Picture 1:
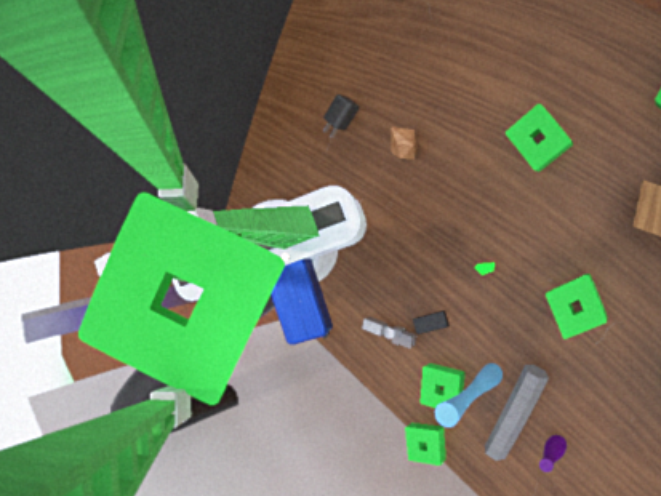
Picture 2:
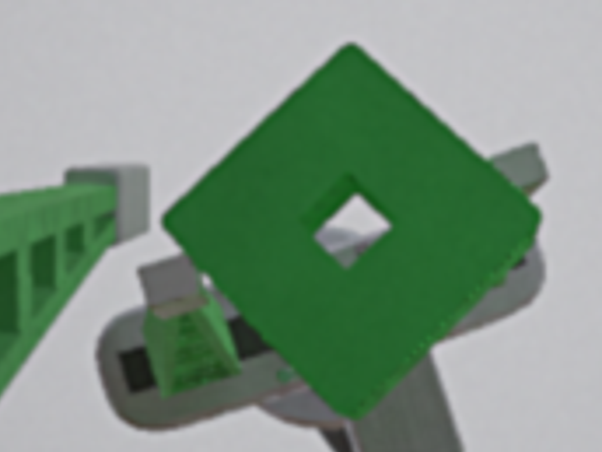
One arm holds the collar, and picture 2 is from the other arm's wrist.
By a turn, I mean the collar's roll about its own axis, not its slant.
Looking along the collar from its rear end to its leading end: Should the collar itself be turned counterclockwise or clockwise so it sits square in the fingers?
counterclockwise
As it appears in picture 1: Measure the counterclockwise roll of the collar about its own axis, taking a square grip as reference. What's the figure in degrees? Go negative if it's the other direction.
-25
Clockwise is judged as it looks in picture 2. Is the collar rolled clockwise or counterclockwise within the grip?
counterclockwise
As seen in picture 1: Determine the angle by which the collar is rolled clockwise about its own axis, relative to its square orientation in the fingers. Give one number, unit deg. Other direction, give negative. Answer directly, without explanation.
25
